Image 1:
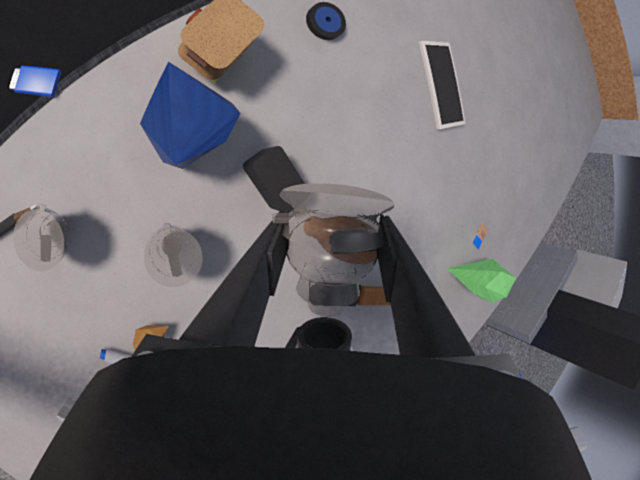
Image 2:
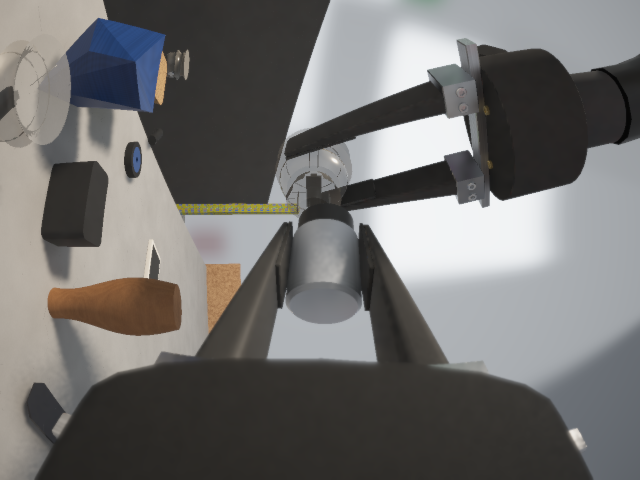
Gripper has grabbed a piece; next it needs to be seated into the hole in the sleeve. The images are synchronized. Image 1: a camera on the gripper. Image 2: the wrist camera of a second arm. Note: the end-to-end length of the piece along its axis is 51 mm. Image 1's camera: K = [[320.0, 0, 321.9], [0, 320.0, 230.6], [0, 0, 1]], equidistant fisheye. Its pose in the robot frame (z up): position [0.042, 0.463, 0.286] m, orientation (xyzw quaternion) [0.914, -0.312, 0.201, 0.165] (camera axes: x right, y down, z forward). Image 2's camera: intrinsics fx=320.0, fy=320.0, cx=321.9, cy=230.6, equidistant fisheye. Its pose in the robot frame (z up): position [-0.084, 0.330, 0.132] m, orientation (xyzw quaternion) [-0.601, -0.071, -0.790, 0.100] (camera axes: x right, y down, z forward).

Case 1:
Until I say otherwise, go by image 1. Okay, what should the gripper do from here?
Tilt the piece's back end 3 degrees left and 4 degrees towards the camera, pivoting on its tip. Move the piece 6.5 mm towards the camera. Then slide it straight in.
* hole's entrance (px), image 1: [324, 334]
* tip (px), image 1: [326, 306]
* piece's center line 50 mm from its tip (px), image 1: [337, 199]
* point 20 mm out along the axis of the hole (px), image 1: [326, 300]
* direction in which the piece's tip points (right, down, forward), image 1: [-0.08, 0.93, 0.36]
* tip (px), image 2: [313, 211]
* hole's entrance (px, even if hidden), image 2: [325, 224]
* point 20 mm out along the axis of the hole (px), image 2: [326, 196]
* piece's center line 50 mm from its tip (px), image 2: [313, 161]
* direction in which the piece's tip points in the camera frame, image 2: [0.02, 0.65, -0.76]
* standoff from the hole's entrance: 11.5 mm
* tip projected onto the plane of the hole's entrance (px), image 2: [312, 227]
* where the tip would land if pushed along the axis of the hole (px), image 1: [325, 325]

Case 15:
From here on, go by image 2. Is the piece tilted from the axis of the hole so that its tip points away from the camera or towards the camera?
towards

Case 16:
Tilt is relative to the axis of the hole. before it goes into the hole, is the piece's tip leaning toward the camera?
yes
